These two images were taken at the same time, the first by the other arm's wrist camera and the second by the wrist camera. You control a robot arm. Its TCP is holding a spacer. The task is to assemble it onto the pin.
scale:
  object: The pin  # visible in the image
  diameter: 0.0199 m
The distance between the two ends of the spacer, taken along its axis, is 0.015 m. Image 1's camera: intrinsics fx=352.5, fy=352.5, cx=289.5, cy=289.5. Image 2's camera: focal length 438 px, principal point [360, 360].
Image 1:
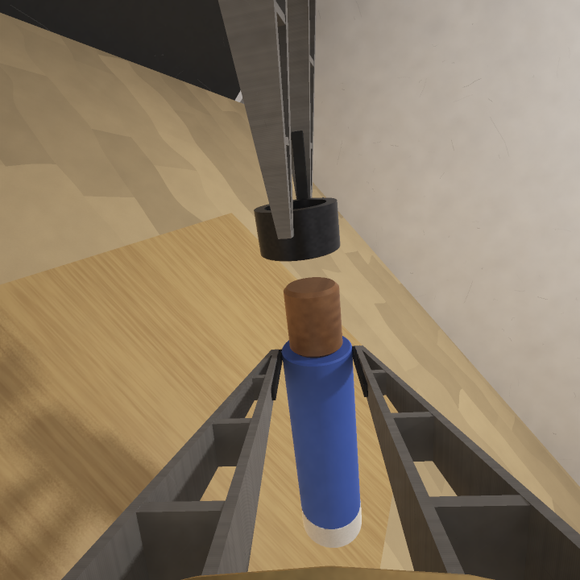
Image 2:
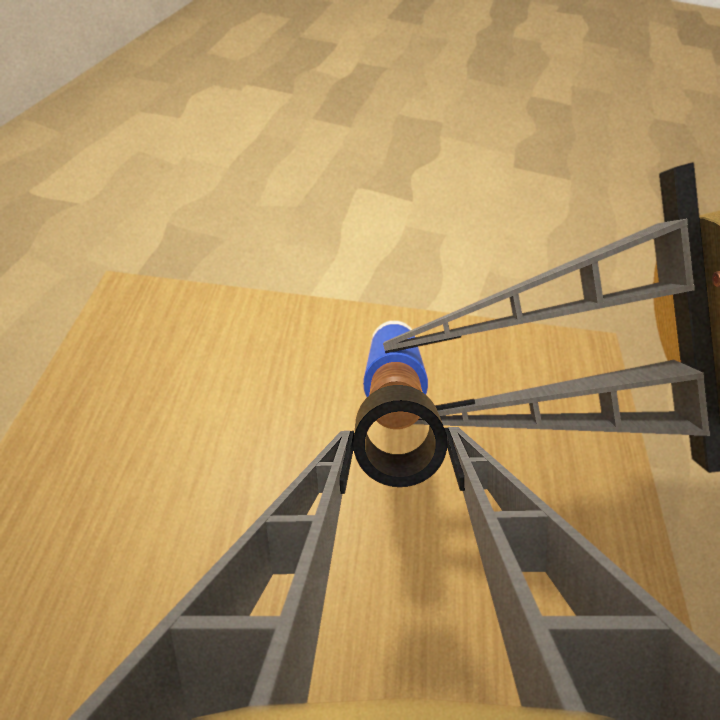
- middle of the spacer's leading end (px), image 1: [300, 249]
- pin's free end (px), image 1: [310, 284]
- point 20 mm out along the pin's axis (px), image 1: [305, 228]
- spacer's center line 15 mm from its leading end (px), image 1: [295, 205]
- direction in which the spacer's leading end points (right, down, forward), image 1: [0.12, 0.93, 0.36]
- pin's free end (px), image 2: [396, 404]
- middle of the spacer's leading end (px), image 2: [397, 424]
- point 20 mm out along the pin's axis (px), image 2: [397, 425]
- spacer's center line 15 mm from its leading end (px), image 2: [400, 444]
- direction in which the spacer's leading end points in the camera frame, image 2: [0.03, -0.24, 0.97]
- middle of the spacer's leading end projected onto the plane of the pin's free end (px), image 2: [396, 411]
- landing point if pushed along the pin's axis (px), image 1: [303, 284]
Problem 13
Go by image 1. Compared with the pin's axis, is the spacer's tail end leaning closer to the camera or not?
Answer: yes
